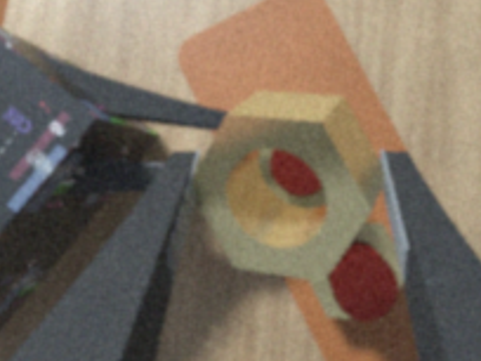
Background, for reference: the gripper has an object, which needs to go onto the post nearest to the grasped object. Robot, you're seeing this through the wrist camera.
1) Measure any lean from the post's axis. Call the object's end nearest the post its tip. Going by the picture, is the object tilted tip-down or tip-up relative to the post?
tip-up

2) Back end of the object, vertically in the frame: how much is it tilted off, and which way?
23°, down

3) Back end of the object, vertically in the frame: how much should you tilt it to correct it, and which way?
23°, up

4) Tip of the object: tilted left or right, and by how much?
Right by 18°

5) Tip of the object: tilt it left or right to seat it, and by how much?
Left by 18°

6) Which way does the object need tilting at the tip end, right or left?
Left

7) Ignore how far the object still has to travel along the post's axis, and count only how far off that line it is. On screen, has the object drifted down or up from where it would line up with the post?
Down

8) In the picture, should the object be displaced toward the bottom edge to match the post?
No
